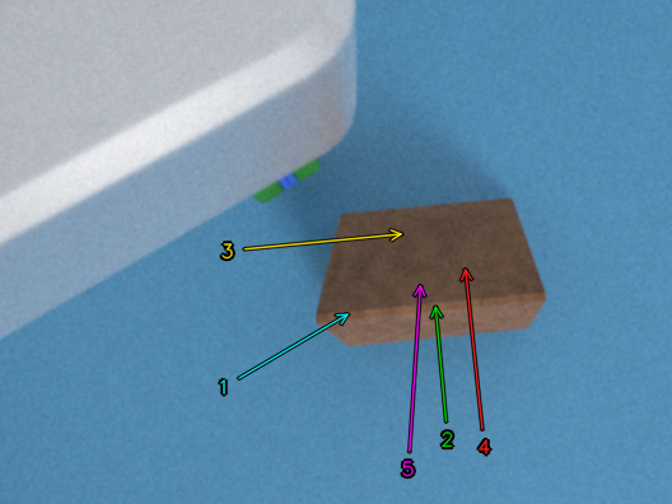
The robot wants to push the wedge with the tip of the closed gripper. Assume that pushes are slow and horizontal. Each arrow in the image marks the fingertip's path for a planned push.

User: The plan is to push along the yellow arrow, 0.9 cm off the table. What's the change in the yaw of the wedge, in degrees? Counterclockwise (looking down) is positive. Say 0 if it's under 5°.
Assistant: -33
